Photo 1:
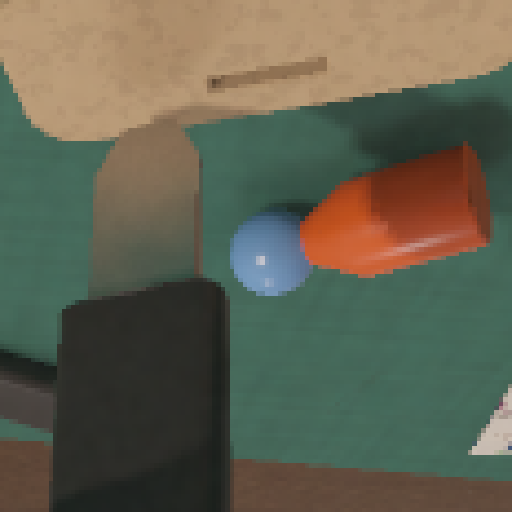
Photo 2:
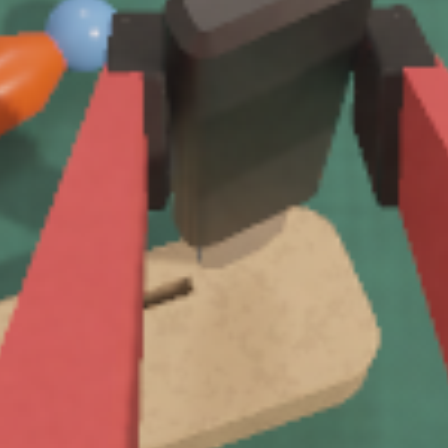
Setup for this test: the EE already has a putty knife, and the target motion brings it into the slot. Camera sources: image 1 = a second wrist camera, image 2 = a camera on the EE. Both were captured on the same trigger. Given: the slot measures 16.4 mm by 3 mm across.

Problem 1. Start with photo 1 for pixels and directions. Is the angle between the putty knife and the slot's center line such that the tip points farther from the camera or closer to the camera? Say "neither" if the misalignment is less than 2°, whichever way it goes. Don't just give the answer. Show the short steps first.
Tip at x=148, y=126
50 mm back along its center line: x=139, y=425
If it were straight, that would be at x=140, y=434
The difference has a component of 8.8 px closer to the camera
At about 3.28 px/mm, that's 8.8 / 3.28 = 2.7 mm
Its tail end leans asin(2.7 / 50) = 3° that way, so its tip points farther from the camera
Answer: farther
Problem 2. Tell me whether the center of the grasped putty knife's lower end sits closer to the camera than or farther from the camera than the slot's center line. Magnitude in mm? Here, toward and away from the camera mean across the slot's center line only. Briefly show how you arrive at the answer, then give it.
Photo 1: tip at x=148, y=126, slot at x=267, y=77
Photo 2: tip at x=238, y=257, slot at x=146, y=298
Let g be the gap along the axis, d the offset away from photo 1's camera, and s the offset to the right in photo 1
s ≈ -16.8 mm
In photo 1 it looks 5.1 mm out along the axis: 0.76 g + 0.65 d + 0.04 s = 5.1
In photo 2 it looks 5.1 mm out along the axis: 0.29 g + 0.96 d - 0.03 s = 5.1
Solving: g = 4.7 mm, d = 3.4 mm
Answer: farther, 3.4 mm
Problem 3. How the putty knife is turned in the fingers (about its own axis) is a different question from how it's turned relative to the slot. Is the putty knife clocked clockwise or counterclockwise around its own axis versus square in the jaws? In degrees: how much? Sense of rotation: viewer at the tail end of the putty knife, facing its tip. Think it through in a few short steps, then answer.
Across its tip, its midline runs from x=123, y=132 to x=174, y=119
Square in the fingers, that would run from x=122, y=124 to x=175, y=127
So it's rolled about 25° counterclockwise
Answer: counterclockwise, 25°
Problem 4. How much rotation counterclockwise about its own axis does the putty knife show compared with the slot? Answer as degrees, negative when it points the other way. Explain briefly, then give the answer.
Across its tip, its midline runs from x=123, y=132 to x=174, y=119
Matched to the slot, that would run from x=122, y=130 to x=175, y=121
So it's rolled about 6° counterclockwise
Answer: 6
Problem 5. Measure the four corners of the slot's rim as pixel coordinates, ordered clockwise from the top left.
x=208, y=80, x=326, y=59, x=328, y=73, x=211, y=94
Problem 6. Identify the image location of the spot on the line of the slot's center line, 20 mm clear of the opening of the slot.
x=269, y=193
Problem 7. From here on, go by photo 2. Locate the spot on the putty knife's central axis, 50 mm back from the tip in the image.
x=251, y=157
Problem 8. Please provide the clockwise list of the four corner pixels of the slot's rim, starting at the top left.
x=100, y=305, x=187, y=276, x=193, y=291, x=105, y=322
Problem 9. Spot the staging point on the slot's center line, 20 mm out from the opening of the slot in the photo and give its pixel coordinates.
x=142, y=262
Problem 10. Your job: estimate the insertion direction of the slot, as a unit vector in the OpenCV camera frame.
[0.08, 0.54, 0.84]
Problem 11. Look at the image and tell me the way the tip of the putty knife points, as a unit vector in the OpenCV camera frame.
[0.07, 0.49, 0.87]
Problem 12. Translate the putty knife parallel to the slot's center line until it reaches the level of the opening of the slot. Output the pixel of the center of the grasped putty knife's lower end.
x=237, y=265
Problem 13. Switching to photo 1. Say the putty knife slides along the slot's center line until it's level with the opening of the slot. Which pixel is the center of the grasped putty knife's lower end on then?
x=149, y=99
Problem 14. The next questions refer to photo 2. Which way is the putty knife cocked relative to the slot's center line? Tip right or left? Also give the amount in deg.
0°
